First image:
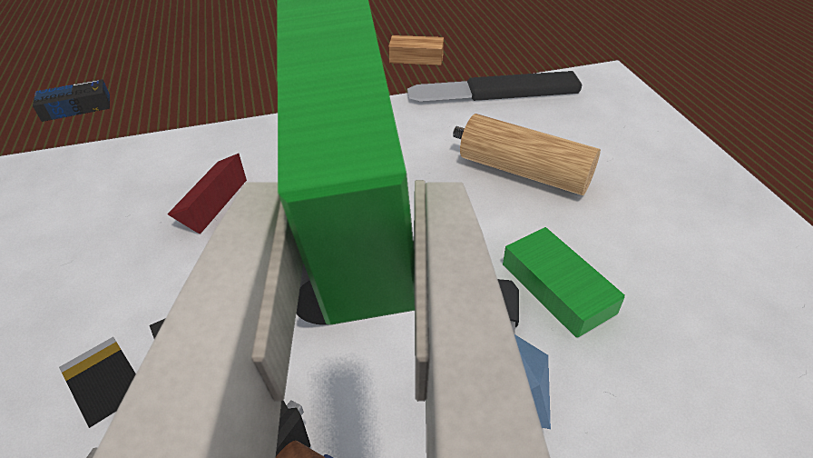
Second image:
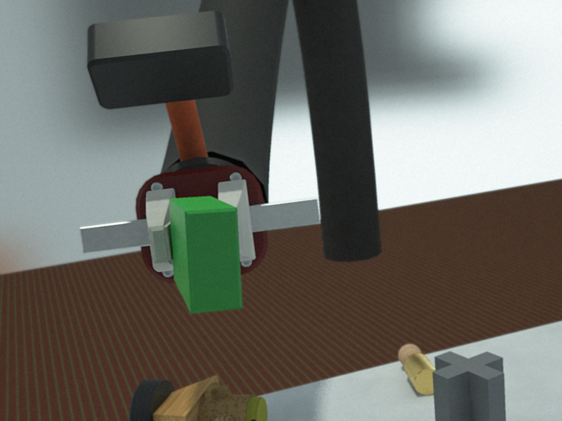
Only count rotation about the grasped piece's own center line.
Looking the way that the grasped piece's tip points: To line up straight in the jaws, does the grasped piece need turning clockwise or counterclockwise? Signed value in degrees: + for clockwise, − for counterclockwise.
4

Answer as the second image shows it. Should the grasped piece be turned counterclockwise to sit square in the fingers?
Yes

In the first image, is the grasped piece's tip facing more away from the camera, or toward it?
Away
